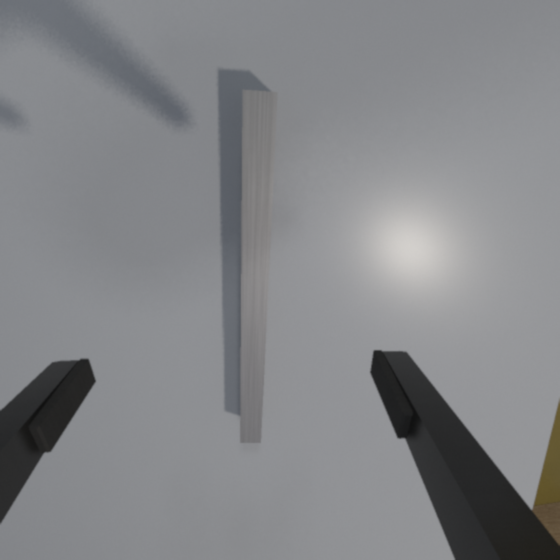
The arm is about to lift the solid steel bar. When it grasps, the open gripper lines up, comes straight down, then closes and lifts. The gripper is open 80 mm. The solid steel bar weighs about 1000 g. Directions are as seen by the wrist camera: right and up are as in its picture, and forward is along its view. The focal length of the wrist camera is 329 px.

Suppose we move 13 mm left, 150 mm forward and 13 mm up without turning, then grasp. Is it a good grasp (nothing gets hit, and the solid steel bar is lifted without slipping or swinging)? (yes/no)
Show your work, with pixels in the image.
Open fingertips: (190, 296) and (298, 294)
Their height above the table: 7 mm
Way in: clear.
The fingers overlap it by 21 mm from their tips.
Width at the pads: 18 mm
Once gripped, the pads press on it head-on.
Weight: about 1000 g
Center of mass: (254, 301), 2 mm horizontally from the middle of where it's gripped
The pads can hold that.
Answer: yes

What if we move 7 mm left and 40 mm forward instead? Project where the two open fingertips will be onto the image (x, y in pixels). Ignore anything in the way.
(131, 342) and (327, 337)

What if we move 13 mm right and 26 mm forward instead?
(170, 349) and (387, 343)

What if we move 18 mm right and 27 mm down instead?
(157, 463) and (433, 452)

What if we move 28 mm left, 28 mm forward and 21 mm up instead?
(62, 291) and (277, 286)

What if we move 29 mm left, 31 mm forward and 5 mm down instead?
(62, 360) and (274, 354)

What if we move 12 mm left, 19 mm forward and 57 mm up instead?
(91, 187) and (323, 185)

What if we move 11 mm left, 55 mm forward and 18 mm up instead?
(137, 297) and (313, 293)
